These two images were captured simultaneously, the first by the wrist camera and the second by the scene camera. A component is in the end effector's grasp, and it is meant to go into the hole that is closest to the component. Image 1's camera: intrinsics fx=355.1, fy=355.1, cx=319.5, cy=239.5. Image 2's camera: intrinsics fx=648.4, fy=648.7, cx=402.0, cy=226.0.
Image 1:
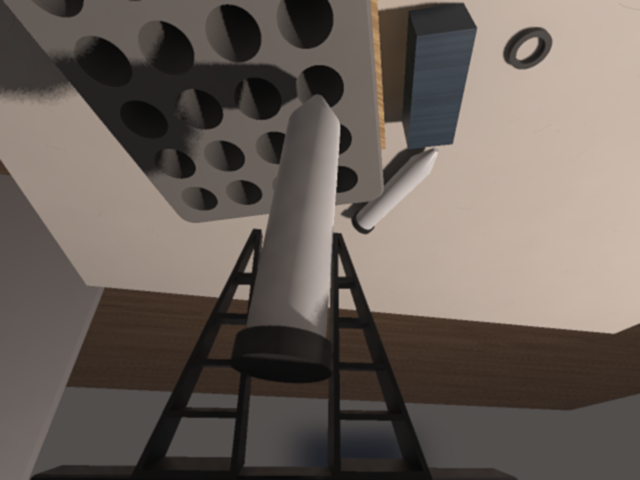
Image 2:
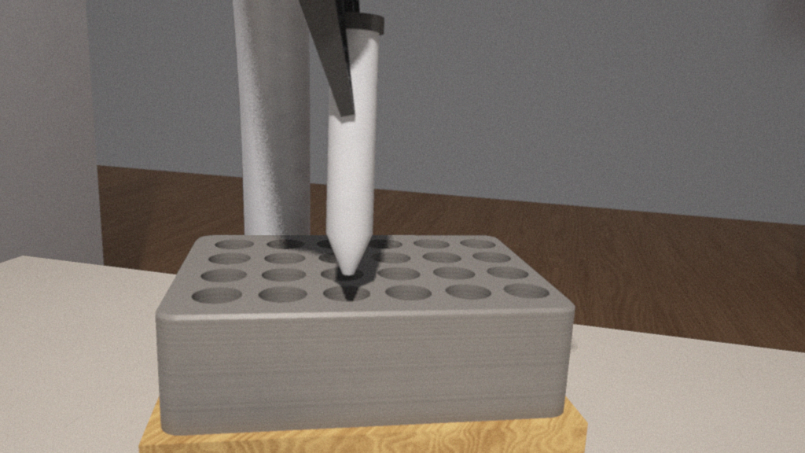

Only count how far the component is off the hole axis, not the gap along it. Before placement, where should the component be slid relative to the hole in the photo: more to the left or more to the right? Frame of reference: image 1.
It should be slid more to the right.
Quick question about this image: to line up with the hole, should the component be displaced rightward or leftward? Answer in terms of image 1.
It should be displaced rightward.
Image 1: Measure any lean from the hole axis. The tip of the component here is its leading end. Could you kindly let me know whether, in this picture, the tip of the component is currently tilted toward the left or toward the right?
The tip is tilted toward the right.
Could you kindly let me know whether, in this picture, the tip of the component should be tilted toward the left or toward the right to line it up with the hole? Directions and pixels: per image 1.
The tip should be tilted toward the left.
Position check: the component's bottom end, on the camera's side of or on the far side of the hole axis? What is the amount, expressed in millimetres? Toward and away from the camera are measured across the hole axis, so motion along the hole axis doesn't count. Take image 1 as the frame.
0.4 mm to the camera's side
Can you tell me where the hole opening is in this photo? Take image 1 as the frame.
x=319, y=88
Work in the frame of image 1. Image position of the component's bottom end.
x=317, y=100
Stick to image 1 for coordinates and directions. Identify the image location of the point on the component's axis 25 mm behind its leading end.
x=312, y=137
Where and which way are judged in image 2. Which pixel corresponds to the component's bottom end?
x=348, y=273
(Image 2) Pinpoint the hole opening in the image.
x=346, y=293
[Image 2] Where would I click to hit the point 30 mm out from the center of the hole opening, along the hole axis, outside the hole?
x=348, y=230
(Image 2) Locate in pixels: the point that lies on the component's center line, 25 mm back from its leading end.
x=349, y=220
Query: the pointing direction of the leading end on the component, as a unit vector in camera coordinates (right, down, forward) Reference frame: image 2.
[-0.04, 0.99, 0.16]
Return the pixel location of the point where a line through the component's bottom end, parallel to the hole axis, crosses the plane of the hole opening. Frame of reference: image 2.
x=347, y=292
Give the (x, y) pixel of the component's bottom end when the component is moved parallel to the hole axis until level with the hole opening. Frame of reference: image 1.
x=317, y=87
